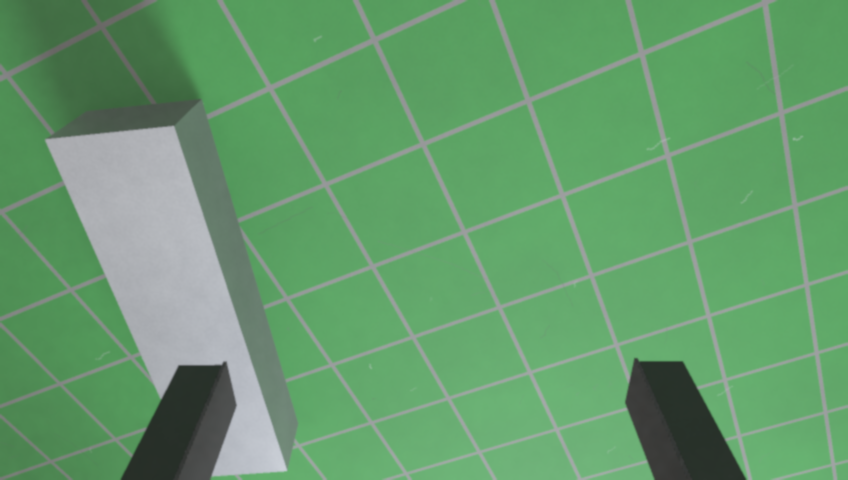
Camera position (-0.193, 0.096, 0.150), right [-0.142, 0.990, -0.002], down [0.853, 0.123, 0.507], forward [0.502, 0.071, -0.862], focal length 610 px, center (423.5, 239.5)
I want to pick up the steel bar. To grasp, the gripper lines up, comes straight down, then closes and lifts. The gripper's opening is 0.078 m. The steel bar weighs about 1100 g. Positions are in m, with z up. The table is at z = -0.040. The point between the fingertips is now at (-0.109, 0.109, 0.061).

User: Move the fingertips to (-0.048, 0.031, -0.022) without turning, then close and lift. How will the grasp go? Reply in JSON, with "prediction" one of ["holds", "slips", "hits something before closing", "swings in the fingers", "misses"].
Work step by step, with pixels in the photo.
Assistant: Open fingertips: (77, 319) and (296, 317)
Their height above the table: 0.018 m
Way in: clear.
The fingers overlap it by 0.007 m from their tips.
Width at the pads: 0.039 m
Once gripped, the pads press on it about 5° from head-on.
Weight: about 1100 g
Center of mass: (198, 311), 0.001 m horizontally from the middle of where it's gripped
The pads can hold that.
Answer: {"prediction": "holds"}
